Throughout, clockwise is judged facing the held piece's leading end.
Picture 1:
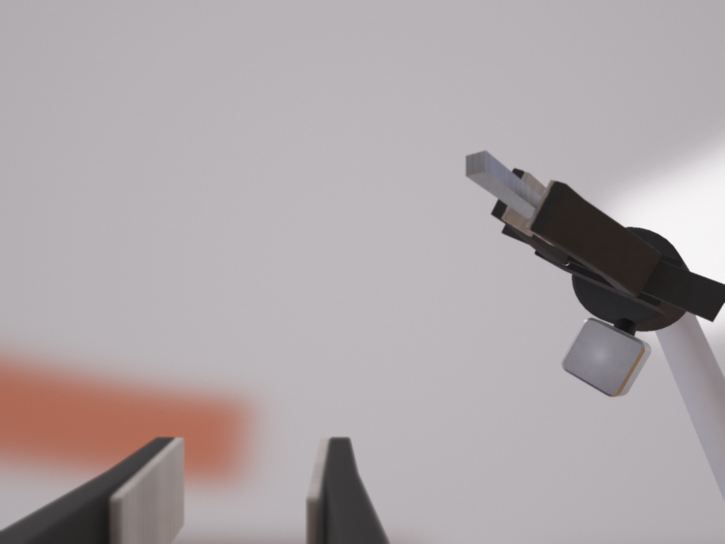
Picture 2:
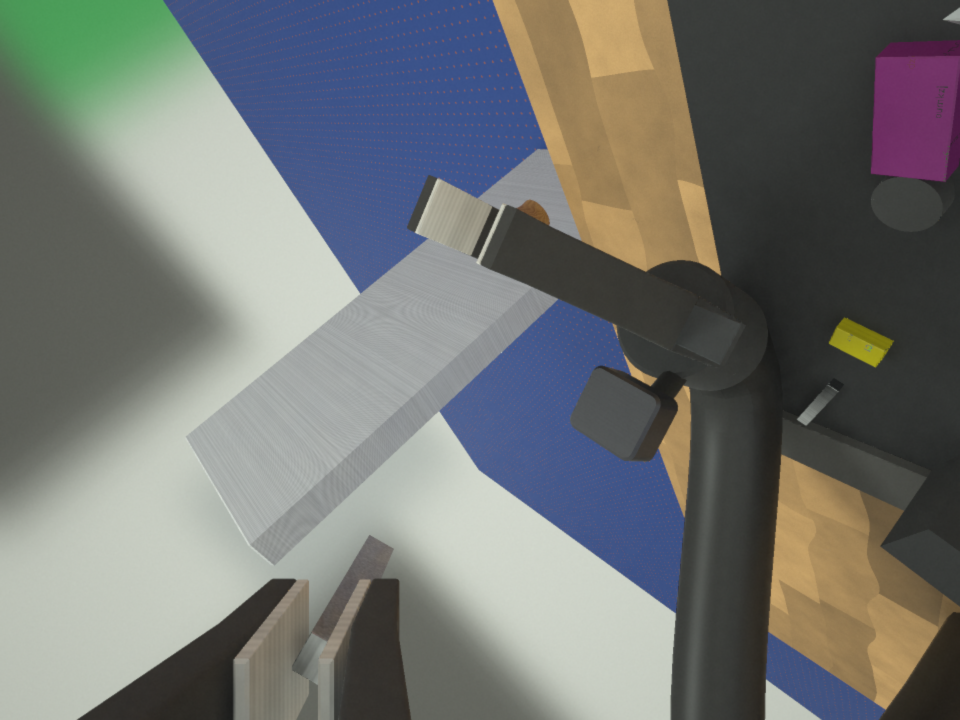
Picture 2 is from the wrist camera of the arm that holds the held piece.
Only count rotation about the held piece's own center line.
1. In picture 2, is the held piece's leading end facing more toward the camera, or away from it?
Away
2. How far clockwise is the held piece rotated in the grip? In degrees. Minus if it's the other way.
-30
